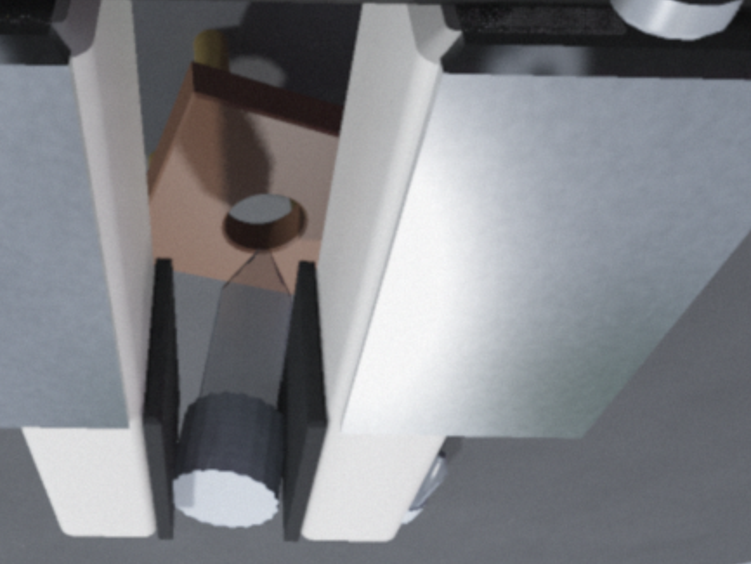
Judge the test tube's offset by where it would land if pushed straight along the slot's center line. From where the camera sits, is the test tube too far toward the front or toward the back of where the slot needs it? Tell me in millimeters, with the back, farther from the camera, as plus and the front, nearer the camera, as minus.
+1 mm
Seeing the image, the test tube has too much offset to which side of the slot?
The left
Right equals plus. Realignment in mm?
1 mm
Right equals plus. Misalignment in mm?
-1 mm
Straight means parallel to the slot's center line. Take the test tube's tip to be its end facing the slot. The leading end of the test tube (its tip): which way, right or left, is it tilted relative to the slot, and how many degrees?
Right, 11°
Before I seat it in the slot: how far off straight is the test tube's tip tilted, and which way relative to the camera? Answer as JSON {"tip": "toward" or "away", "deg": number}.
{"tip": "away", "deg": 9}
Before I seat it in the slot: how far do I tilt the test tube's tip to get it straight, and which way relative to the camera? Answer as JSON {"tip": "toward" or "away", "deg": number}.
{"tip": "toward", "deg": 9}
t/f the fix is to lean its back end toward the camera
false
